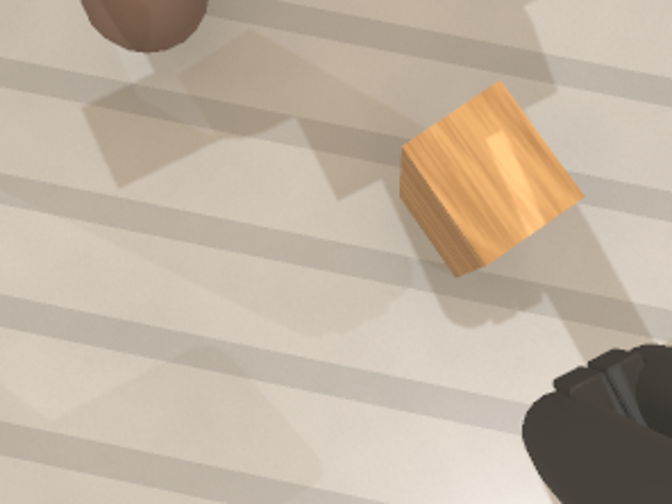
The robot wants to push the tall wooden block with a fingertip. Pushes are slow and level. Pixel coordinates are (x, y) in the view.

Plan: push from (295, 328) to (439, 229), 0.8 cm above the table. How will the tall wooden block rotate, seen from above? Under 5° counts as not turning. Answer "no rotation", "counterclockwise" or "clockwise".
no rotation
